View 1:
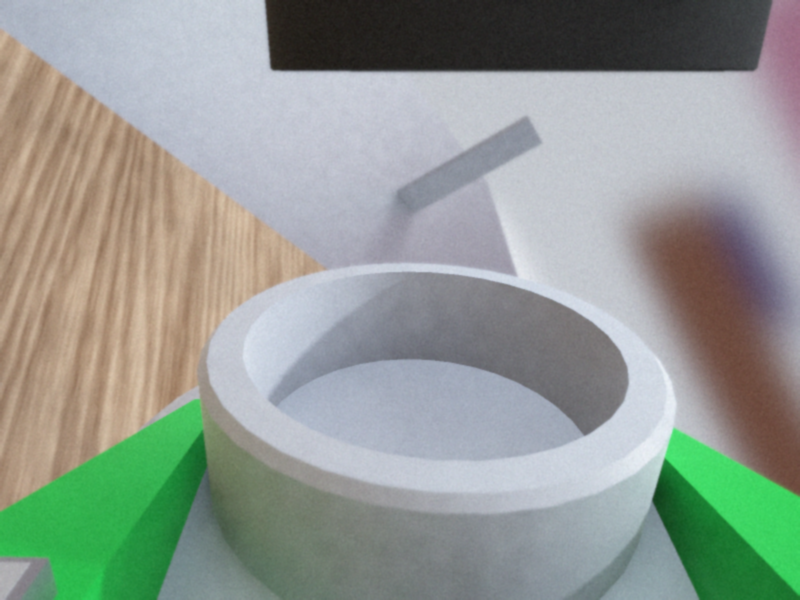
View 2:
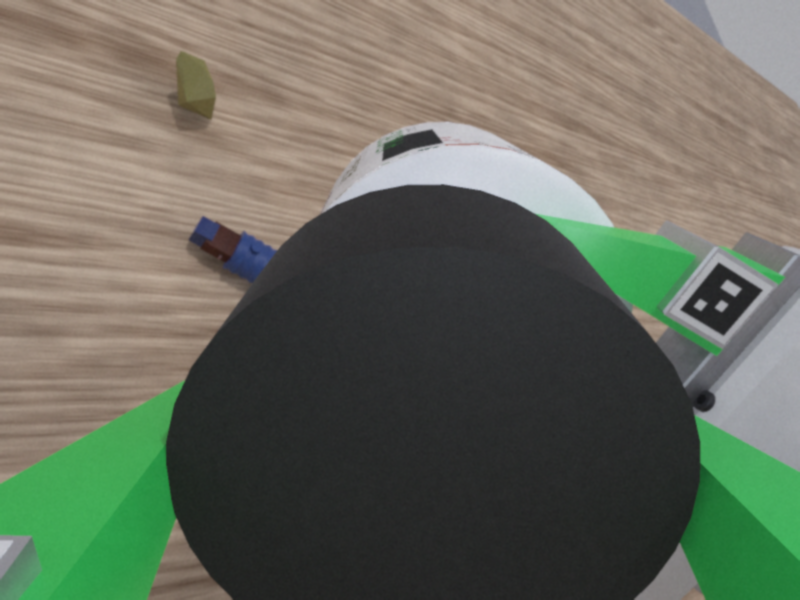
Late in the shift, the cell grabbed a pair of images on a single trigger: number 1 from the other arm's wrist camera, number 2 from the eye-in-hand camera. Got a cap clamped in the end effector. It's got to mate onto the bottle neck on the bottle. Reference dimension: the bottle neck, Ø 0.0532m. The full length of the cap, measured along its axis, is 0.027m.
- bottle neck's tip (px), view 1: (434, 338)
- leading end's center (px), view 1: (498, 70)
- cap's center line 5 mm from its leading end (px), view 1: (500, 27)
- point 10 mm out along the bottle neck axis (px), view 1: (440, 258)
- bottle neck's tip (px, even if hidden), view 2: (472, 366)
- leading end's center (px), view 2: (425, 369)
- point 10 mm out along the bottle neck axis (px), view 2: (479, 391)
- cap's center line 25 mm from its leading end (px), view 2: (428, 483)
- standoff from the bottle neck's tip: 29 mm
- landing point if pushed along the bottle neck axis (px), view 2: (416, 299)
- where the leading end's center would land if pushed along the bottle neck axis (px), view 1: (474, 283)
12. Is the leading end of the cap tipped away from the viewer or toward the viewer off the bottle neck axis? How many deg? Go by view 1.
toward, 1°
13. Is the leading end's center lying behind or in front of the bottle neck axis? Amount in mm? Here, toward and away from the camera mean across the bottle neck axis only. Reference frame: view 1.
behind, 19 mm
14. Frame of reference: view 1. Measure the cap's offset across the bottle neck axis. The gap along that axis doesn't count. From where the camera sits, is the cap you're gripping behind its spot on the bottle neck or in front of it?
Behind
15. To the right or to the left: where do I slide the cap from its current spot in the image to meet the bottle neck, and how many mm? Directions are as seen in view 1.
To the left, 5 mm
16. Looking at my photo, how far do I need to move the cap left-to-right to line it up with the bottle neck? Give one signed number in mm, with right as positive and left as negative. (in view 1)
-5 mm
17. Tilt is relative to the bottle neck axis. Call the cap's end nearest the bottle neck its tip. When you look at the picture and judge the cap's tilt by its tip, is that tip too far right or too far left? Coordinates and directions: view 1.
The tip is too far right.
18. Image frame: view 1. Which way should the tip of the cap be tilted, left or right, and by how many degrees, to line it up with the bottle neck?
Left, 3 degrees
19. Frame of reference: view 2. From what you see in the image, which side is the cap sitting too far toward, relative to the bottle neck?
The left
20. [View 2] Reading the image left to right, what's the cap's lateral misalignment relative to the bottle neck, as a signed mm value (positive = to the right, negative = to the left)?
-8 mm
